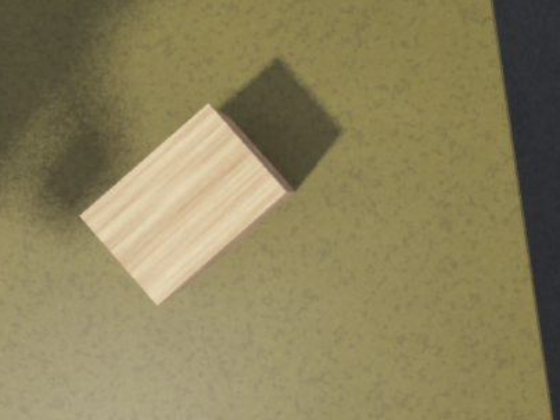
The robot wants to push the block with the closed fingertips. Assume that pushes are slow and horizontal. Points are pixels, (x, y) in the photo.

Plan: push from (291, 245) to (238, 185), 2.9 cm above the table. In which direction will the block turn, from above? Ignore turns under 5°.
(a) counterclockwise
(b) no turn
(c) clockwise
a
